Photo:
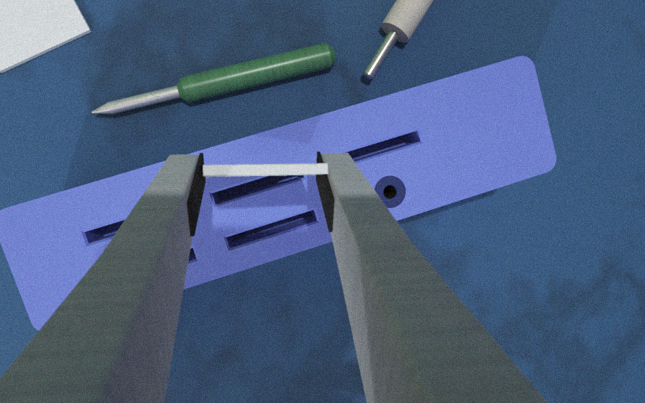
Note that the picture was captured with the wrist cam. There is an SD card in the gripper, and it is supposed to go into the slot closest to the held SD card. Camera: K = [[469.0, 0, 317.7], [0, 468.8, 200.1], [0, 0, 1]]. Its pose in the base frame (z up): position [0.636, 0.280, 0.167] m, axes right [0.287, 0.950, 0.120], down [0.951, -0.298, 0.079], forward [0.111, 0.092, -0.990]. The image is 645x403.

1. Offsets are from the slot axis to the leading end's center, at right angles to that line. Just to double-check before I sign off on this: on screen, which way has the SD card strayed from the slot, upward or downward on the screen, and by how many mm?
Upward, 3.7 mm
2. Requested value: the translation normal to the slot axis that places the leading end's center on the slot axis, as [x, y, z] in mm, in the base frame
[3.9, 0.0, 0.0]
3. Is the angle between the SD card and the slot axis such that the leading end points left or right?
left
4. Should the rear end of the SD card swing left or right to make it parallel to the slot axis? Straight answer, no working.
left
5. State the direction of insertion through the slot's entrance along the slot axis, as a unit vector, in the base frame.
[0.00, 0.00, -1.00]
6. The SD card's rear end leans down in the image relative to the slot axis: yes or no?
no
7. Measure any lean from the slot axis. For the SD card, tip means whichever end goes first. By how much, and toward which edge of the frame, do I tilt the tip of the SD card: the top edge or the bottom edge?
2° toward the top edge
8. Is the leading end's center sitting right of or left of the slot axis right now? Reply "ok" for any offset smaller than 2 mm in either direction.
ok
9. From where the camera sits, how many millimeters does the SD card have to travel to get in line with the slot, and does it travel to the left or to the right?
1.1 mm, to the right
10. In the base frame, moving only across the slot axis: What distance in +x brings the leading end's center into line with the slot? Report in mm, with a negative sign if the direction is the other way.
3.9
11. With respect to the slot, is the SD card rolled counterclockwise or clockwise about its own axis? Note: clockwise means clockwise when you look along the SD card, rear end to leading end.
clockwise
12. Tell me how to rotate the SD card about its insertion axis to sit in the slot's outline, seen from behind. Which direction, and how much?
Counterclockwise, 16 degrees
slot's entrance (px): (258, 185)
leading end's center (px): (253, 171)
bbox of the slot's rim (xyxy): [211, 166, 304, 204]
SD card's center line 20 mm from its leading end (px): (261, 170)
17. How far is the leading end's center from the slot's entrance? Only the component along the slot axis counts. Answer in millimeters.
Can't tell exactly from nearly end-on: probably 0 to 13 mm. A side view would help.
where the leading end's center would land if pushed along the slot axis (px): (254, 171)
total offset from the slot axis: 3.9 mm
